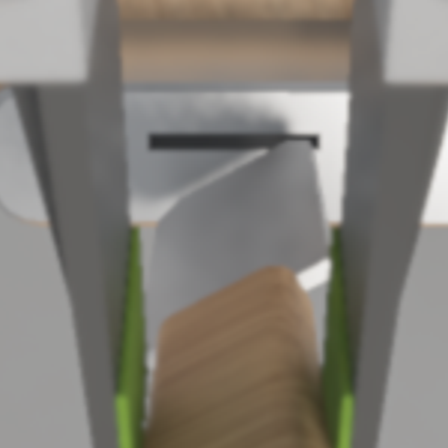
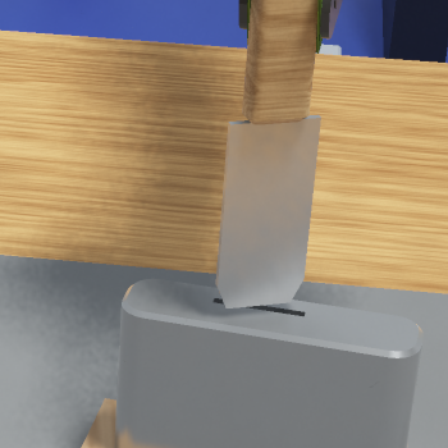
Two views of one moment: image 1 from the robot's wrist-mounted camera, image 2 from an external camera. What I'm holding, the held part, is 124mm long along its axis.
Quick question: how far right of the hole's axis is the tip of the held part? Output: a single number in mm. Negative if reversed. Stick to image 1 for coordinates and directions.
0.1
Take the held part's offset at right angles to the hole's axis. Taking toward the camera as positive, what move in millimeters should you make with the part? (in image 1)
4.1 mm
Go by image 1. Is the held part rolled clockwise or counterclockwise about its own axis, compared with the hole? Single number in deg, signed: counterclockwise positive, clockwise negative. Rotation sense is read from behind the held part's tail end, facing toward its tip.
29
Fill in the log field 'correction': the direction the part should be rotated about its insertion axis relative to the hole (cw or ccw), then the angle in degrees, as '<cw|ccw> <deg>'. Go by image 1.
cw 29
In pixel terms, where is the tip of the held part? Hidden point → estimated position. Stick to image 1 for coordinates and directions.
(235, 172)
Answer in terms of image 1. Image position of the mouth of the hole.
(234, 141)
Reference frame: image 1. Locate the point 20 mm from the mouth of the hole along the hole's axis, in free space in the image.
(234, 178)
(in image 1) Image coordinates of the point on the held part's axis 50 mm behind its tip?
(235, 287)
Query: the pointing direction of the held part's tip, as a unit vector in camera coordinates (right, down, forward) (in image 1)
[0.00, -0.40, 0.92]
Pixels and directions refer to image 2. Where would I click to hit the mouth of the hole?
(258, 307)
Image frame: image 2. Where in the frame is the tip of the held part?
(257, 304)
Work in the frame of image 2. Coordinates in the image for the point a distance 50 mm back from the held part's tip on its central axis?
(272, 151)
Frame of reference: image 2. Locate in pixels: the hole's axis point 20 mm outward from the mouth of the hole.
(264, 248)
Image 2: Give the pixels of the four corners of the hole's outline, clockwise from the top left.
(214, 297), (305, 312), (304, 316), (212, 302)
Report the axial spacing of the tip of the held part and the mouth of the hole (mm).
3.0 mm
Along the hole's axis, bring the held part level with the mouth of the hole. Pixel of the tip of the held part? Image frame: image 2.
(257, 313)
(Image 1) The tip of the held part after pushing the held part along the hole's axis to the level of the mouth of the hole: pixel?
(235, 166)
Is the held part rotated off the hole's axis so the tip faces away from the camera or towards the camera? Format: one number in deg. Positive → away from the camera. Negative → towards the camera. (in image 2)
0
